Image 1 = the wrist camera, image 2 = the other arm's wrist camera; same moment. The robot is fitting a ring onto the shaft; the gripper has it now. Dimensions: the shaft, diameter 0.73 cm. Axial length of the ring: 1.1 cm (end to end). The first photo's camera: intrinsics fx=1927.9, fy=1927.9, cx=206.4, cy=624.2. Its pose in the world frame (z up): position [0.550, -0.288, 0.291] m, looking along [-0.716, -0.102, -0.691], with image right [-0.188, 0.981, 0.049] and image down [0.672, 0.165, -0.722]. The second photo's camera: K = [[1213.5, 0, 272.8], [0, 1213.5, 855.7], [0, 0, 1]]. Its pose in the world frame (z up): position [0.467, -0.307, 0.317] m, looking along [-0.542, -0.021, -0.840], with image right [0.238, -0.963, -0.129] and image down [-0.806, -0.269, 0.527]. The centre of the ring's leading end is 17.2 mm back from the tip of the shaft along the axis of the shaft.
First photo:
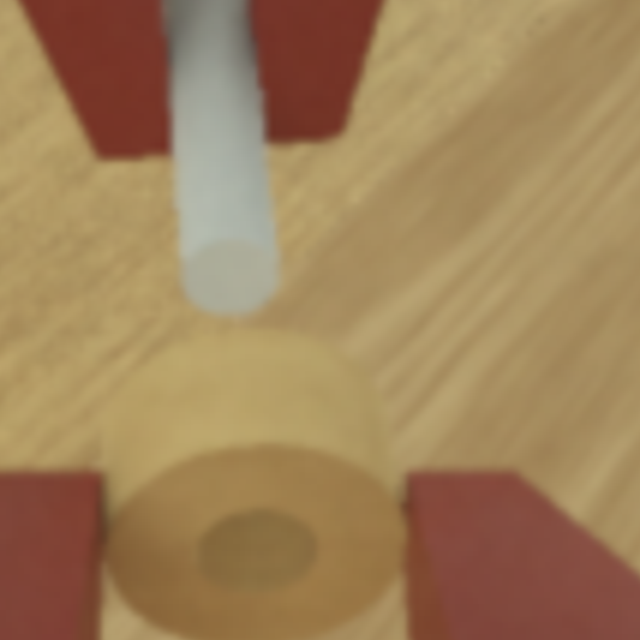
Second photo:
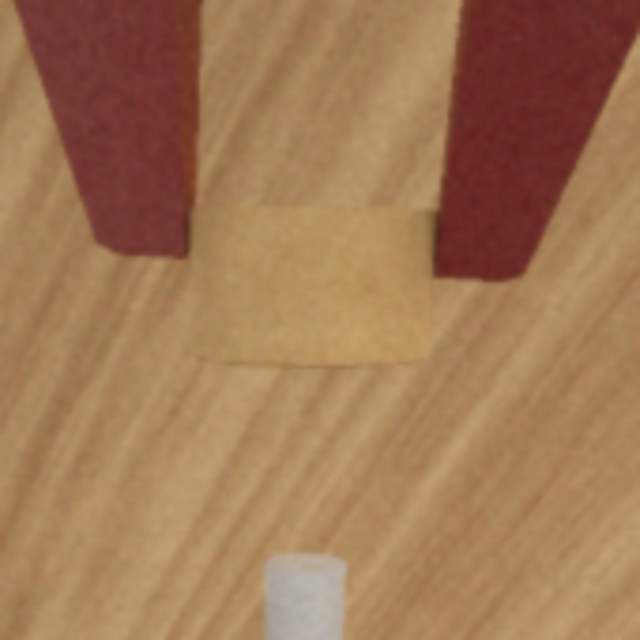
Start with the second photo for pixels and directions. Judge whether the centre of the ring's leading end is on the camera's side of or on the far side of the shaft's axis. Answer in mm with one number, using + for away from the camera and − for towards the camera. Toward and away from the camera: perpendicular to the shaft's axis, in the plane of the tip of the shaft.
0
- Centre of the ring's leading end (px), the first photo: x=245, y=435
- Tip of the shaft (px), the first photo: x=230, y=277
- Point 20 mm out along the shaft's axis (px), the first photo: x=247, y=466
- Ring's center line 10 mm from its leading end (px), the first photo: x=255, y=541
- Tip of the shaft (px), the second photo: x=305, y=562
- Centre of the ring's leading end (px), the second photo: x=310, y=358
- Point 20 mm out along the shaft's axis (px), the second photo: x=311, y=321
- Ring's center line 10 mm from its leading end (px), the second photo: x=312, y=224
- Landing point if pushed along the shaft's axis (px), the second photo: x=305, y=563
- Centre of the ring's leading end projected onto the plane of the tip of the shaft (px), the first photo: x=231, y=275

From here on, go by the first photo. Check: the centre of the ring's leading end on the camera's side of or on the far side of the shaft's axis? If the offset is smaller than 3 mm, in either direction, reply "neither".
neither
